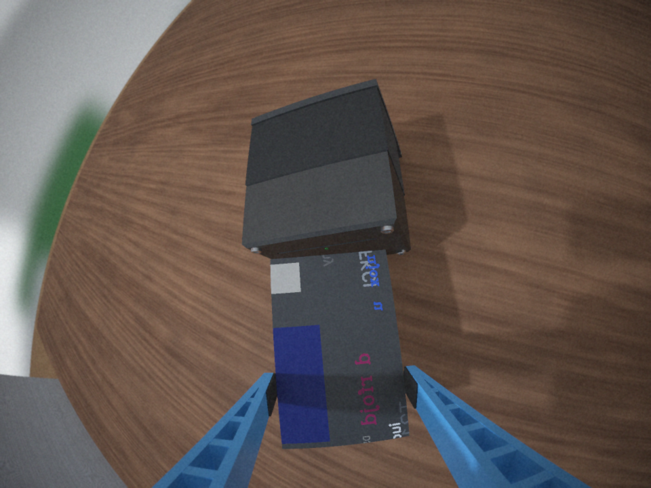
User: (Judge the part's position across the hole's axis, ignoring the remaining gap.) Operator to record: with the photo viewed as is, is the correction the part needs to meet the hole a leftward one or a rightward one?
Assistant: Leftward
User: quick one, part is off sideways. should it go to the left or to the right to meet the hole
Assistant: to the left
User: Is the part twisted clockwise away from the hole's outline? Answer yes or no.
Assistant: Yes
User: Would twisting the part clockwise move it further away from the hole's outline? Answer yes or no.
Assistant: Yes
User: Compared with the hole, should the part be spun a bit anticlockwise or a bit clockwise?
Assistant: anticlockwise
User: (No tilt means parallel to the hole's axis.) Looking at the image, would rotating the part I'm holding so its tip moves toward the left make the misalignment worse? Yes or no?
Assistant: Yes
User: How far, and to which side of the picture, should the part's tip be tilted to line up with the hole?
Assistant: 3° to the right
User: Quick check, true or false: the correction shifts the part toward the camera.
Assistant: False
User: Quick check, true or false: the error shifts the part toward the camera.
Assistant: True
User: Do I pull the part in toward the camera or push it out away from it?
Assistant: Push it out away from the camera, 12 mm.
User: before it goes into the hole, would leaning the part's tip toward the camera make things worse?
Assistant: no
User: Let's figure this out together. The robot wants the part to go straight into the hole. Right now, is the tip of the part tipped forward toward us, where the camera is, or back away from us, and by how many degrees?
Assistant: Back away from us, 5 degrees.
